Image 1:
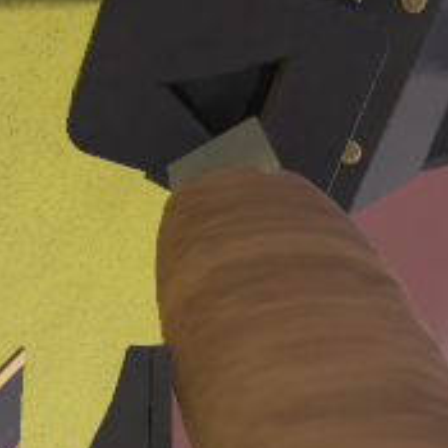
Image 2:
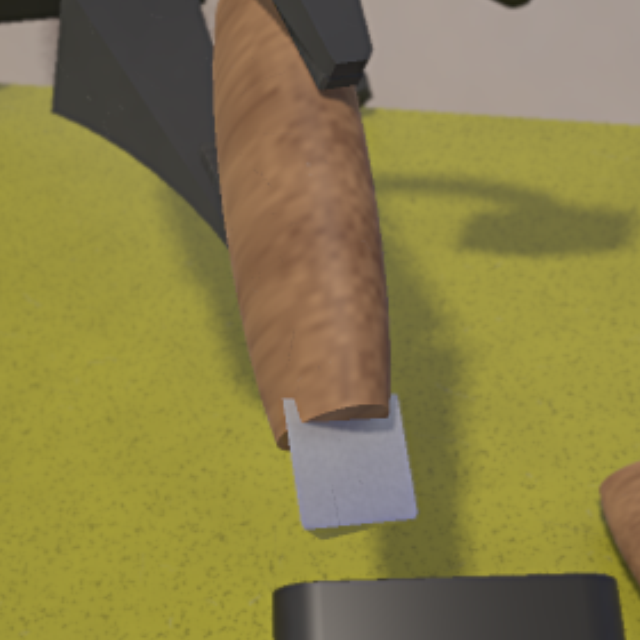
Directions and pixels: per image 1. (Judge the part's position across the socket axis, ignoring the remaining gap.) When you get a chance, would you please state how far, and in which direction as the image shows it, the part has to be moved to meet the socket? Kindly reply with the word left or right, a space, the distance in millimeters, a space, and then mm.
right 3.1 mm
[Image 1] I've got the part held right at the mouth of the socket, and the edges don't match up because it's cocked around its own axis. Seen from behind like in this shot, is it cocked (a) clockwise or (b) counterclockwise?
b
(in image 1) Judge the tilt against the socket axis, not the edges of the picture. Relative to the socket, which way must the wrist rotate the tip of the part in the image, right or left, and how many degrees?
Right, 3 degrees
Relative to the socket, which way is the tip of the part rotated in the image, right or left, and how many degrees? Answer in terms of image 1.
Left, 3 degrees
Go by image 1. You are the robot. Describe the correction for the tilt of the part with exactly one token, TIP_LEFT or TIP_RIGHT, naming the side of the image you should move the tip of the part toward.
TIP_RIGHT
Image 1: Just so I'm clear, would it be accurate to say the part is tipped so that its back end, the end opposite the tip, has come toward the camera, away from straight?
No
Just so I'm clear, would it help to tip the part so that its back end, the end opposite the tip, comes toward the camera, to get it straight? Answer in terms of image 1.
Yes
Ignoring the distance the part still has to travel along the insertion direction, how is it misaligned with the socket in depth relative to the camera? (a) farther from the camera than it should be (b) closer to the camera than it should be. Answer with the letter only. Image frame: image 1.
a
